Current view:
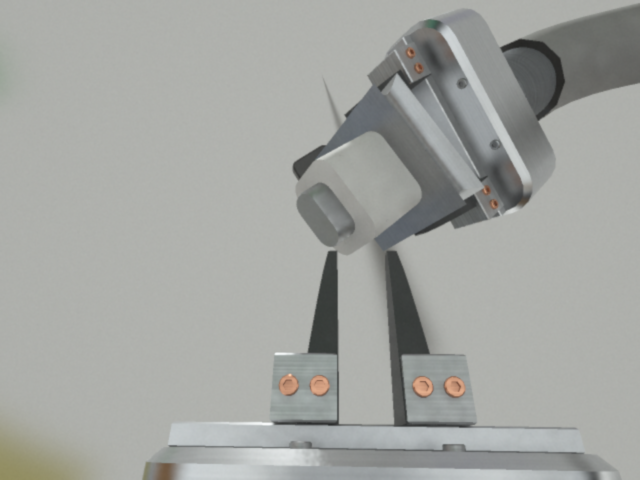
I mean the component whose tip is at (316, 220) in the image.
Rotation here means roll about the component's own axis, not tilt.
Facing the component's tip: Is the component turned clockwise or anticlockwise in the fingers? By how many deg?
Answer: 9 deg anticlockwise
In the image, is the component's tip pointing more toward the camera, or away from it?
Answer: toward
